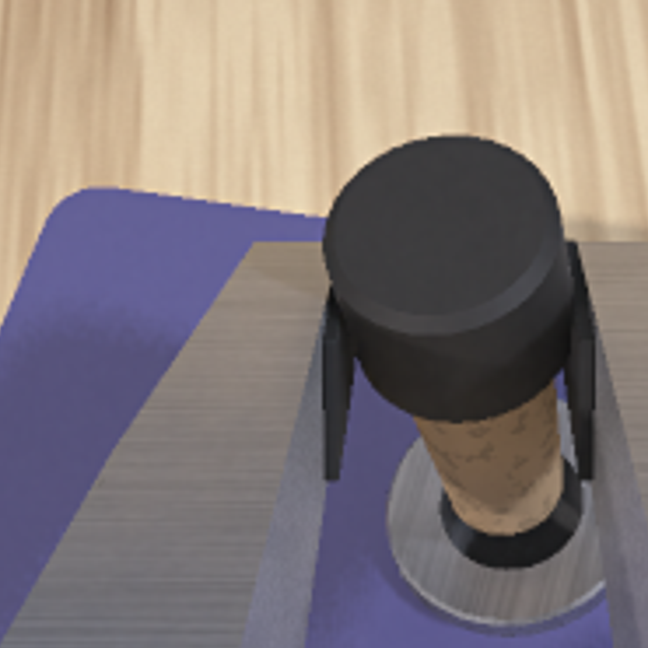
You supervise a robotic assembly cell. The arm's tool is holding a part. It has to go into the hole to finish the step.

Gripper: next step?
It's lined up and straight, so push it straight in.
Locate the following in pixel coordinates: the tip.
(505, 482)
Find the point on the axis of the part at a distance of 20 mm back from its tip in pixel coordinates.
(475, 366)
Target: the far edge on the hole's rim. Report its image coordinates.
(495, 441)
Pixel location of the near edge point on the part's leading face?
(518, 532)
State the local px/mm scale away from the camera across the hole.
10.1
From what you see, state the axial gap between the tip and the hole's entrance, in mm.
4.6
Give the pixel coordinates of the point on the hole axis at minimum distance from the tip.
(505, 479)
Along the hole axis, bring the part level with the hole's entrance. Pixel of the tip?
(511, 505)
